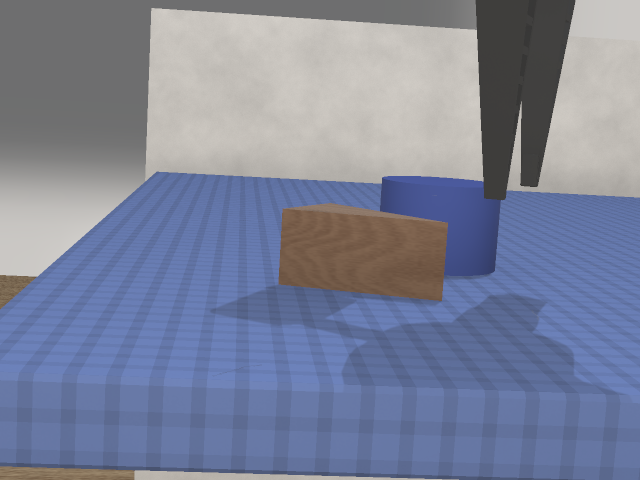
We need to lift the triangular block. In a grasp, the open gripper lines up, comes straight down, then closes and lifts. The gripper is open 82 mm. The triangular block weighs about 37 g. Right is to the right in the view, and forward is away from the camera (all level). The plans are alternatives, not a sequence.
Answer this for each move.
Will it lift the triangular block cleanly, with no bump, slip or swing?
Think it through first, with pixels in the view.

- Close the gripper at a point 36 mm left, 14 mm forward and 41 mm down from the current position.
Open fingertips: (399, 285) and (444, 260)
Their height above the table: 11 mm
Way in: clear.
The fingers overlap it by 25 mm from their tips.
Width at the pads: 8 mm
Once gripped, the pads press on it about 15° from head-on.
Weight: about 37 g
Center of mass: (349, 248), 38 mm horizontally from the middle of where it's gripped
The pads can hold that.
Answer: Yes

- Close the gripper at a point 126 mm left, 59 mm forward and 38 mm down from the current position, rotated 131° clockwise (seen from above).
Open fingertips: (208, 230) and (274, 254)
Their height above the table: 14 mm
Way in: a finger hits the triangular block at (286, 208).
Answer: No

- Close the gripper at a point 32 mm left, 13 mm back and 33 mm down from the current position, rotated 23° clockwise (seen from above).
Open fingertips: (379, 273) and (491, 258)
Their height above the table: 19 mm
Way in: clear.
Between the pads: nothing. They close 3 mm to the side of it.
Answer: No

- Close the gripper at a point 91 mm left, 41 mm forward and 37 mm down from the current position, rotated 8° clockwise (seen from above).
Open fingertips: (264, 256) and (345, 240)
Their height above the table: 15 mm
Way in: clear.
The fingers overlap it by 21 mm from their tips.
Width at the pads: 45 mm
Once gripped, the pads press on it head-on.
Weight: about 37 g
Center of mass: (349, 248), 24 mm horizontally from the middle of where it's gripped
The pads can hold that.
Answer: Yes

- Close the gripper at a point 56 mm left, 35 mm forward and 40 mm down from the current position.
Open fingertips: (350, 272) and (401, 250)
Their height above the table: 12 mm
Way in: a finger hits the cylinder at (416, 183).
Answer: No
